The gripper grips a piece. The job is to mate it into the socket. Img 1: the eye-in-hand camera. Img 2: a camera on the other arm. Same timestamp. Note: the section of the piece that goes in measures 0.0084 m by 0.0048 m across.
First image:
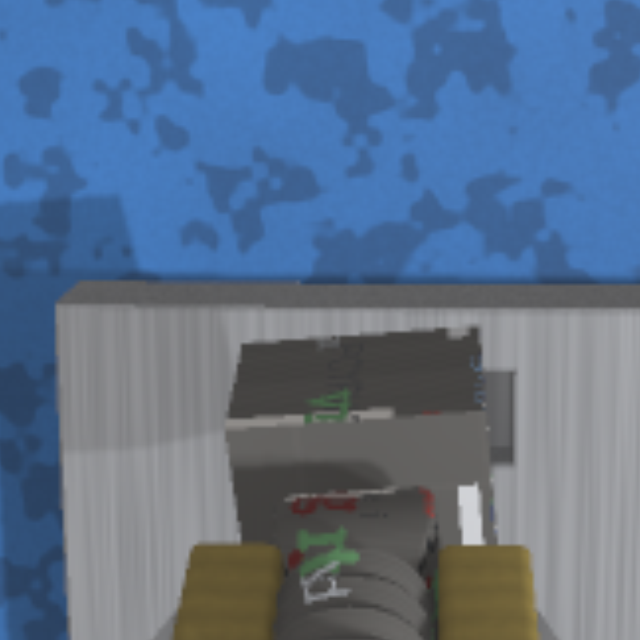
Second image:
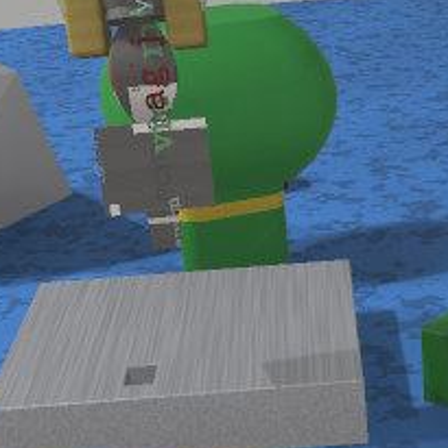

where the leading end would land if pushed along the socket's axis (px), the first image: (386, 338)
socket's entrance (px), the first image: (484, 419)
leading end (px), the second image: (167, 245)
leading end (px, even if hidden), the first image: (374, 408)
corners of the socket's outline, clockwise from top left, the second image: (128, 365), (157, 363), (153, 383), (123, 385)
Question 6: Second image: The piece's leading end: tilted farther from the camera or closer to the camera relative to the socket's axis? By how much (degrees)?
12.8 deg closer
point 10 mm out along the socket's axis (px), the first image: (486, 448)
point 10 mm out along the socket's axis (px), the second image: (132, 321)
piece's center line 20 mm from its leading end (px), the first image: (367, 543)
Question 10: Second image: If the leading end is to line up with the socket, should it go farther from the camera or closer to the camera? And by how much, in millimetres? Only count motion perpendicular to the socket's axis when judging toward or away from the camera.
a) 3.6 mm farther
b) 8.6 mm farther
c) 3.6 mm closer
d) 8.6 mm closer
b
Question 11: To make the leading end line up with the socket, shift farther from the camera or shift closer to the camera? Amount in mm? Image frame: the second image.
8.6 mm farther
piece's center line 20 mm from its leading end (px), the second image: (150, 119)
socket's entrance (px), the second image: (140, 374)
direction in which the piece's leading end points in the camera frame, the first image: [0.00, -0.29, 0.96]
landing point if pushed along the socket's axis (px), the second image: (188, 387)
